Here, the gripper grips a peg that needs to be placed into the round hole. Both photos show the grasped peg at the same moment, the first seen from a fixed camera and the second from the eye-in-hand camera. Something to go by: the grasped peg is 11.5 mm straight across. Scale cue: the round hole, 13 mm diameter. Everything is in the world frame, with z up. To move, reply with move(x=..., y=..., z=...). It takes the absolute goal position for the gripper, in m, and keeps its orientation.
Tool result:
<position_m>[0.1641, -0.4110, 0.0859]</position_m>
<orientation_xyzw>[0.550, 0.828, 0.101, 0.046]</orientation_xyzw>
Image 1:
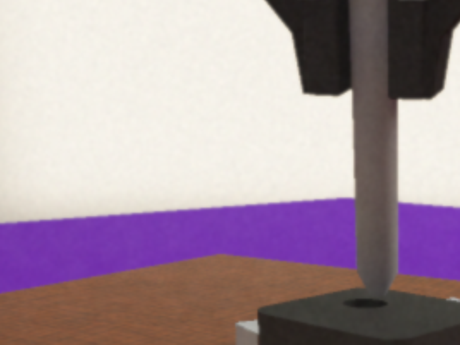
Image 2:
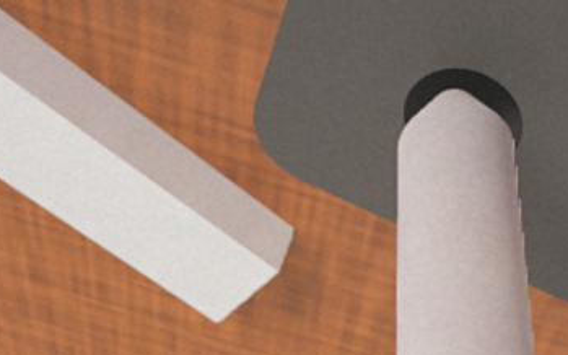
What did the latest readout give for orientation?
[0.550, 0.828, 0.101, 0.046]

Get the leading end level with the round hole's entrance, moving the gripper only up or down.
move(x=0.1641, y=-0.4110, z=0.0830)

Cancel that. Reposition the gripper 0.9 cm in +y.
move(x=0.1641, y=-0.4020, z=0.0859)
